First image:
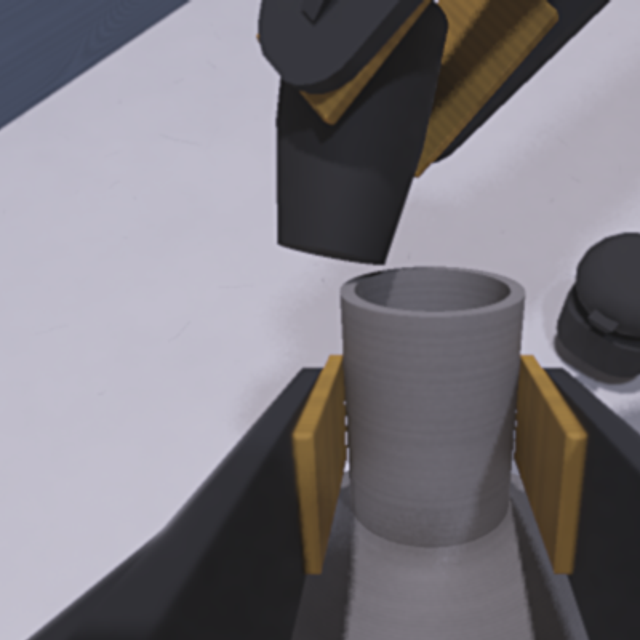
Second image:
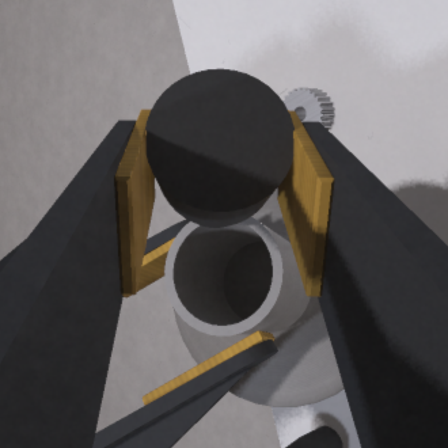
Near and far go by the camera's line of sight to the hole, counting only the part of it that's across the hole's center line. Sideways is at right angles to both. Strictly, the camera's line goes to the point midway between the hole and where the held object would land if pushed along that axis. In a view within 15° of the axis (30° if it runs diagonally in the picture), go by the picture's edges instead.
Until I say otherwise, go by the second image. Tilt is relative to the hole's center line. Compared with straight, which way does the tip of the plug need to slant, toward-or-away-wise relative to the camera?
Toward the camera

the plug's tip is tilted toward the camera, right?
no

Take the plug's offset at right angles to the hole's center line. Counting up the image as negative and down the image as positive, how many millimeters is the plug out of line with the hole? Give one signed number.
-15.8 mm

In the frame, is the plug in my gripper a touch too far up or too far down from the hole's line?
up

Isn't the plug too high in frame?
Yes

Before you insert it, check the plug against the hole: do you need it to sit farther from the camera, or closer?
Closer

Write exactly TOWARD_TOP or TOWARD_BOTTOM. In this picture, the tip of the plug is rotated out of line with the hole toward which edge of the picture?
TOWARD_BOTTOM
